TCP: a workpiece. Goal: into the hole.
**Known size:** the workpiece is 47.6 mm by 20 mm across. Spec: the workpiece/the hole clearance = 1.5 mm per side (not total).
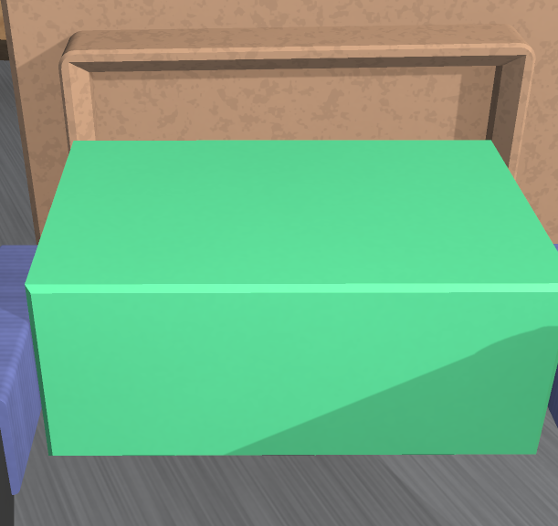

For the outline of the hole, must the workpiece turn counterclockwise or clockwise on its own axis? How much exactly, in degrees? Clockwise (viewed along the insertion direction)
1° counterclockwise
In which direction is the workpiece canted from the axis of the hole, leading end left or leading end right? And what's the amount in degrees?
0°
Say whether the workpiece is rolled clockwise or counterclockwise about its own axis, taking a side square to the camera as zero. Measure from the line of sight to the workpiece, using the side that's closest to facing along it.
Clockwise
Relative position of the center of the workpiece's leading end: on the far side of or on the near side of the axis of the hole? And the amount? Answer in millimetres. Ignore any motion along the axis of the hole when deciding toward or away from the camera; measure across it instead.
2.4 mm to the far side
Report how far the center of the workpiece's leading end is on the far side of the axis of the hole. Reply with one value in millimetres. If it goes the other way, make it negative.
2.4
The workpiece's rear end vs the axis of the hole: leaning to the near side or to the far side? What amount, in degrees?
0°
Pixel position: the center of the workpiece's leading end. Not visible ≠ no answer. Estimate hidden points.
(279, 214)
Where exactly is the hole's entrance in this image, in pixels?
(294, 161)
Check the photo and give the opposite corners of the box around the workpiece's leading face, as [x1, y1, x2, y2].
[79, 142, 484, 280]
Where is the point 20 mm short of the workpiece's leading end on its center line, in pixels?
(289, 309)
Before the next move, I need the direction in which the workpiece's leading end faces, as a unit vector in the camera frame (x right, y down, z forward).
[-0.01, -0.52, 0.85]
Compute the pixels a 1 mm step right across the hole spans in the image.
7.9
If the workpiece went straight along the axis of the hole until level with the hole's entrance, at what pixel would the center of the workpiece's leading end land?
(276, 181)
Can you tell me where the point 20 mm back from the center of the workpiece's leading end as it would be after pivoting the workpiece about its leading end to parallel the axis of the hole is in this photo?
(289, 309)
